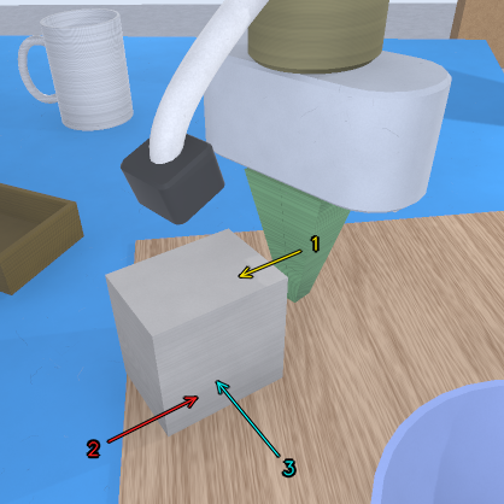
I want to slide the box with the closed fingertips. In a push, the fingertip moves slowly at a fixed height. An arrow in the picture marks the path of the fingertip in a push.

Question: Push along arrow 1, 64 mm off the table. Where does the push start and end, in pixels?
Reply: From [300, 251] to [240, 276]

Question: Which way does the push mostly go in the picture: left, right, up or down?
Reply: left

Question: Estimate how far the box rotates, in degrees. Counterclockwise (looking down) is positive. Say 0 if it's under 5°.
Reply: 0
